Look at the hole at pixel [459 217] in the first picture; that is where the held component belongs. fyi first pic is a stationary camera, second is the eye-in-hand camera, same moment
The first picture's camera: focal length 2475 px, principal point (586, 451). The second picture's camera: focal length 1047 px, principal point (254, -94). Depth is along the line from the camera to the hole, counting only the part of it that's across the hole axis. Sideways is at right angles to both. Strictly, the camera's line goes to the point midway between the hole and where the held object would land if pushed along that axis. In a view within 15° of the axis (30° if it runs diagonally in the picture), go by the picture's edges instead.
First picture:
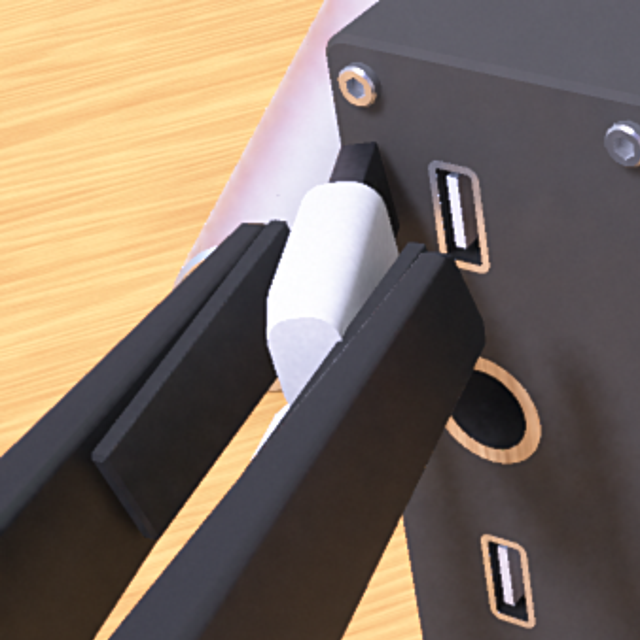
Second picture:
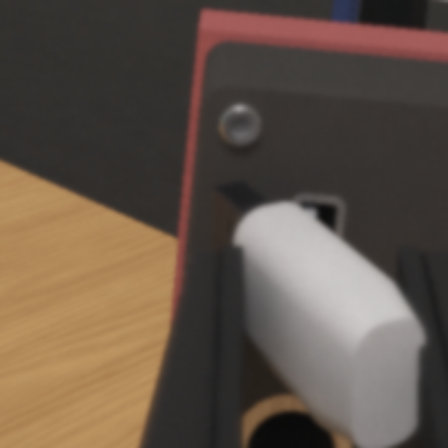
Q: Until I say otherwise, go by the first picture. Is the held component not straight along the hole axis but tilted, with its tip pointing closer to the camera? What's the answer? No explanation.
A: No
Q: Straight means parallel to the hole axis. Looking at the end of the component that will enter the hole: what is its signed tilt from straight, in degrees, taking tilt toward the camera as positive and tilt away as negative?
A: -19°
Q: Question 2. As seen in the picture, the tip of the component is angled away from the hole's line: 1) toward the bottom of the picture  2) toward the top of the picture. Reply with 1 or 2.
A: 2
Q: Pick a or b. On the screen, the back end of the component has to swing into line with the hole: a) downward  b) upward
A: b
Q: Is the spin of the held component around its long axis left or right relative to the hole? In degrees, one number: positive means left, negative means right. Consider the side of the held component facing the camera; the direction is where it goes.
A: 6
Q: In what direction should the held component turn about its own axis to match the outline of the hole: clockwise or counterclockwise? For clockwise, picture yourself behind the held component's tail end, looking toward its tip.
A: Clockwise
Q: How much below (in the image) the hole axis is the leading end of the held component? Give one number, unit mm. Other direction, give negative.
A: -10
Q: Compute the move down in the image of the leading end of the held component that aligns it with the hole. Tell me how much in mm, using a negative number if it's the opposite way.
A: 10
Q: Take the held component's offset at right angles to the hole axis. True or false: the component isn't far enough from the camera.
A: False
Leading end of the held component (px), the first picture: (370, 186)
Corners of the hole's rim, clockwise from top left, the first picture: (434, 167), (471, 175), (483, 266), (447, 257)
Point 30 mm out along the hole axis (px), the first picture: (311, 351)
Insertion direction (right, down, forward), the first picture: [0.50, -0.55, 0.66]
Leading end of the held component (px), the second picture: (227, 227)
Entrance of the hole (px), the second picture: (313, 249)
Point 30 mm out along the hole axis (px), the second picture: (336, 374)
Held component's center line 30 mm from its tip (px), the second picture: (348, 345)
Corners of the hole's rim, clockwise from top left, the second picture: (299, 200), (338, 204), (327, 296), (289, 293)
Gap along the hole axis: 1 mm
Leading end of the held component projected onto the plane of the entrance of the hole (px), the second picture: (227, 223)
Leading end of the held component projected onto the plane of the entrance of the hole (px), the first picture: (376, 181)
